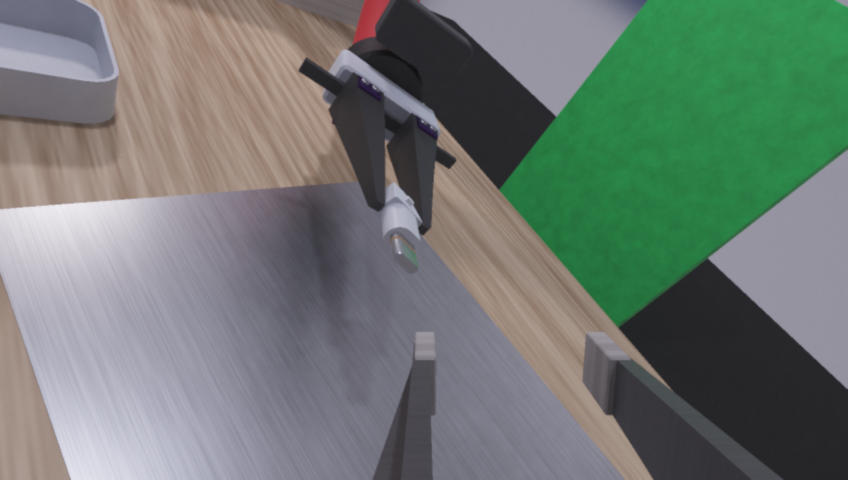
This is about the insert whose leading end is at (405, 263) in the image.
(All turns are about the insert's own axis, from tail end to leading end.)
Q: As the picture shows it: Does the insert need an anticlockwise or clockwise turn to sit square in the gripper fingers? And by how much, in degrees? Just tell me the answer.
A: 16 deg anticlockwise
